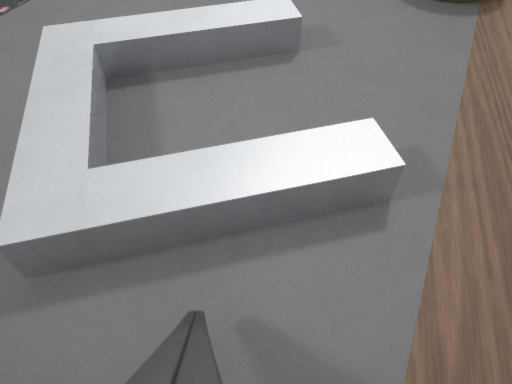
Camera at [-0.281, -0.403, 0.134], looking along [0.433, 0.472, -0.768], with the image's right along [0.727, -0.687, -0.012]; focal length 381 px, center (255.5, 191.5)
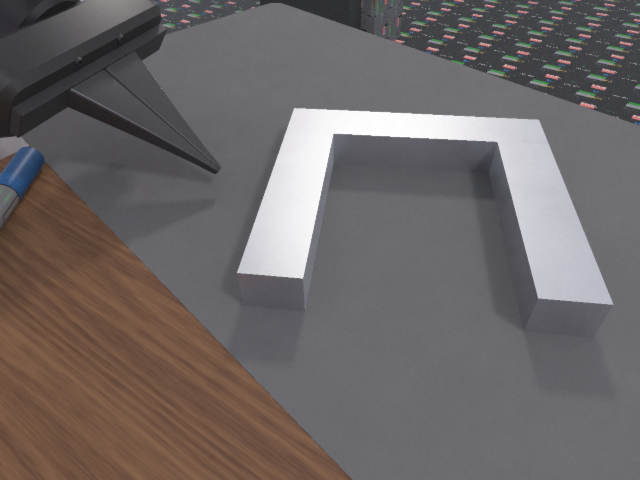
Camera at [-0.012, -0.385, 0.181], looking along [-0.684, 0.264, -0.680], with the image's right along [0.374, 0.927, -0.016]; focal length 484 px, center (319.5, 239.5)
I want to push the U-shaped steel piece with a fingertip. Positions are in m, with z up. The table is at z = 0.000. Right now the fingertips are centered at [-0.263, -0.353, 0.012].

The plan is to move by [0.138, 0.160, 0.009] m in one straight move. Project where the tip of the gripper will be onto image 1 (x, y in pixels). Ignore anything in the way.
[212, 0]

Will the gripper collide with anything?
Yes.

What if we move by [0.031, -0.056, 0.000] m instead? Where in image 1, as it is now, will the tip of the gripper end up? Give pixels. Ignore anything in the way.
[398, 378]
